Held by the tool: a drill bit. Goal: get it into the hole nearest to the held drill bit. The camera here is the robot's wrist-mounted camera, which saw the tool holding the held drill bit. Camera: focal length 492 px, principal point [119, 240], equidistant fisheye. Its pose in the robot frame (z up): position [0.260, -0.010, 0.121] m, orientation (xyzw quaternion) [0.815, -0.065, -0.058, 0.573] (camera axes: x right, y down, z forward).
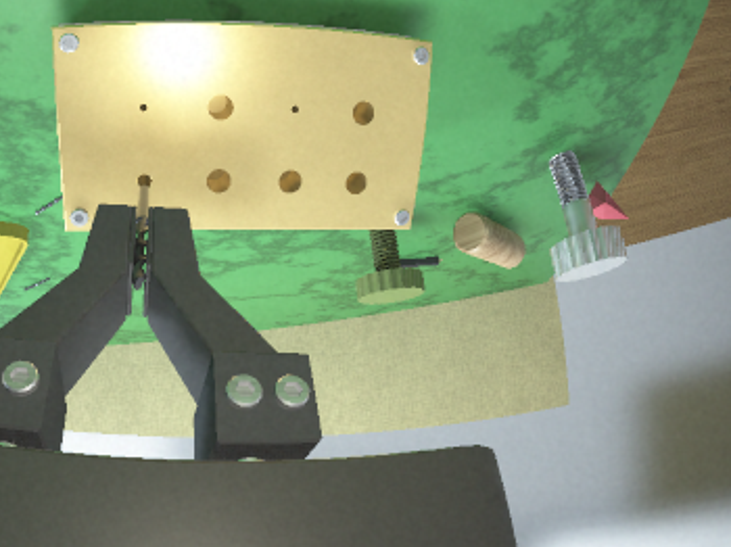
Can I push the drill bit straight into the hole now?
Yes. It's lined up and straight, so slide it straight in.
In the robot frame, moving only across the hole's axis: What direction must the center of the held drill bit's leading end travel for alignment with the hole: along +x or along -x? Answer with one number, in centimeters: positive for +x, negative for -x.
0.0
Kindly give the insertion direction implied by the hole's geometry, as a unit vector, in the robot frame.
[-0.07, -0.72, -0.69]
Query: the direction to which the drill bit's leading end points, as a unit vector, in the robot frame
[-0.07, -0.72, -0.69]
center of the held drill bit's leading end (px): [144, 189]
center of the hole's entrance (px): [144, 181]
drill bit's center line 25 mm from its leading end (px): [142, 219]
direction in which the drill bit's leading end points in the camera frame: [0.06, -0.40, 0.91]
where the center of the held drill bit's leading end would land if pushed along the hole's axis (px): [144, 181]
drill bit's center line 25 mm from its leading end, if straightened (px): [142, 219]
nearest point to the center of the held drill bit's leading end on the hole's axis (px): [144, 189]
